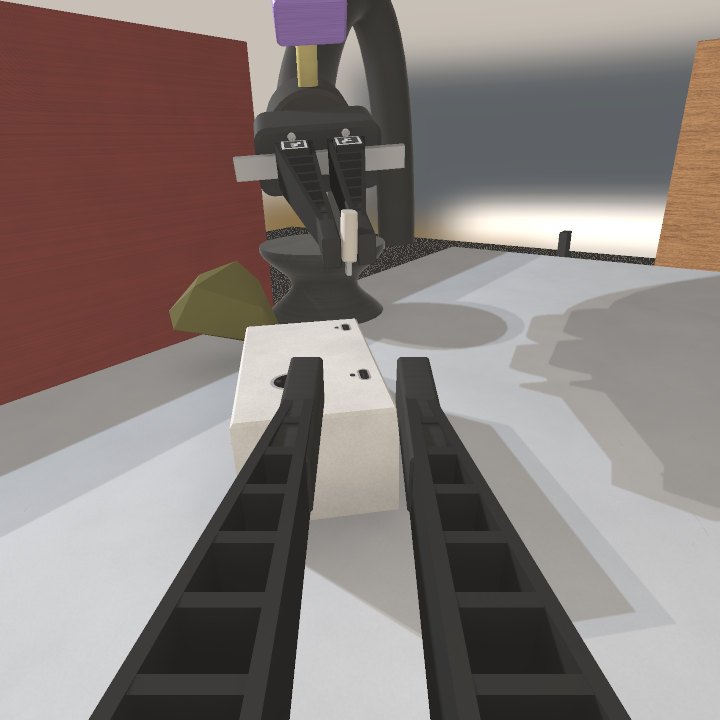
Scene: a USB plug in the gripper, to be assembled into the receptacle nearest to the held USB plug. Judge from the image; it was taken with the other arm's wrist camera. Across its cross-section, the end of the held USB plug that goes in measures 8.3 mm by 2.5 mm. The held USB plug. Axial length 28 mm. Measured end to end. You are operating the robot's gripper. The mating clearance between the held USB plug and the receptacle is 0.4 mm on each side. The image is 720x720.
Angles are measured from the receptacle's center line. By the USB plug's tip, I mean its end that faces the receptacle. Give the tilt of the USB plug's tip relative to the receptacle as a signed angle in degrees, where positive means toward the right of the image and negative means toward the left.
-3°
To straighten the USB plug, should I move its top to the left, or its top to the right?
Top to the left
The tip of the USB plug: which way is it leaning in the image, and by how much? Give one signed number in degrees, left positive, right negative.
3°
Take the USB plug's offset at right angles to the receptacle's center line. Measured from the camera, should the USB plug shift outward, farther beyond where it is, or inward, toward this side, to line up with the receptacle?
Inward
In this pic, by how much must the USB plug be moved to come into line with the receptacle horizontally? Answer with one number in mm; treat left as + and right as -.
+2 mm
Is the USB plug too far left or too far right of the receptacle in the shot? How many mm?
Right, 2 mm
